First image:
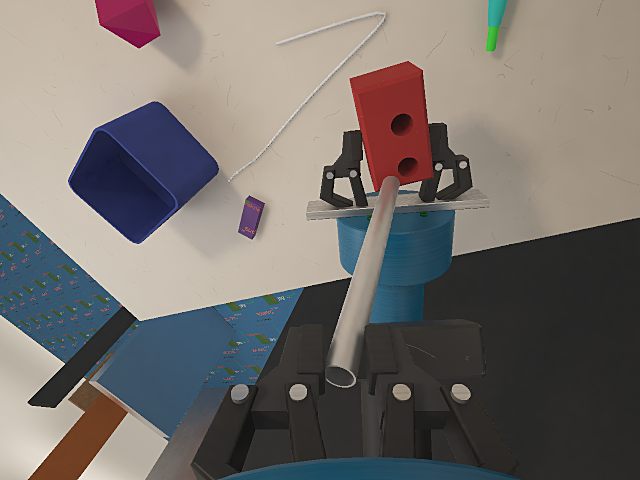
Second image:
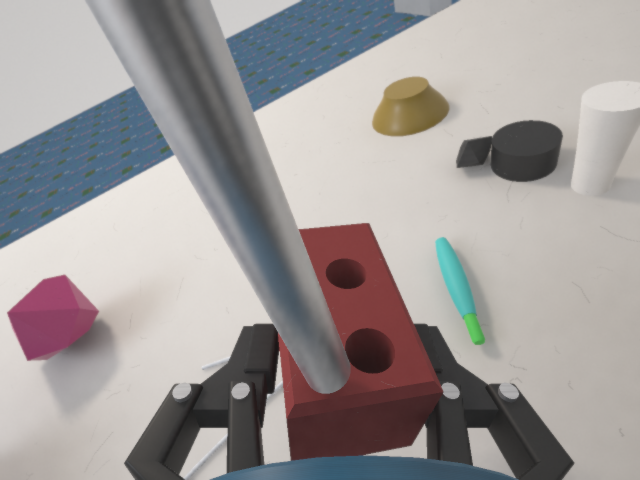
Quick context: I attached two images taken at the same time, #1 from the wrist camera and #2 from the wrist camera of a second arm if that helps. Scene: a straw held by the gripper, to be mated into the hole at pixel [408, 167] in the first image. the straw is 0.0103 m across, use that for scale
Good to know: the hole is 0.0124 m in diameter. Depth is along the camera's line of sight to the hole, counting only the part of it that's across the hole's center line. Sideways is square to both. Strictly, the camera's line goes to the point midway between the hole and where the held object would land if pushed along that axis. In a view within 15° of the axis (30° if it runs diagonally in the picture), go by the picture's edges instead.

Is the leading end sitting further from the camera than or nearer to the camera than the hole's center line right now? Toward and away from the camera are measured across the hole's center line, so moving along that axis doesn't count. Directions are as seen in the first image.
Further
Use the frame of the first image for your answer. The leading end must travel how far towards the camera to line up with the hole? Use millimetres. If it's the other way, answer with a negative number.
3
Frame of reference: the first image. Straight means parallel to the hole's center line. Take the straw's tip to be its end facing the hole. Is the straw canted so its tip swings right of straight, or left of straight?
Right
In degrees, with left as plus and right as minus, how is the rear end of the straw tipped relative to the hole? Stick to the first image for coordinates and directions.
+14°
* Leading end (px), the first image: (391, 183)
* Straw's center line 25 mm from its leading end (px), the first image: (385, 202)
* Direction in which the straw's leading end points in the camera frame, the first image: [0.28, -0.55, 0.79]
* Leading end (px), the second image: (327, 370)
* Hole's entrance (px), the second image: (369, 349)
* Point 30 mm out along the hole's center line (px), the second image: (389, 266)
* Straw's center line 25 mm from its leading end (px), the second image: (294, 301)
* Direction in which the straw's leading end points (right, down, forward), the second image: [0.25, 0.73, 0.64]
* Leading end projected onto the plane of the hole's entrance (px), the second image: (327, 379)
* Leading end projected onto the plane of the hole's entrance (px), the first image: (390, 180)
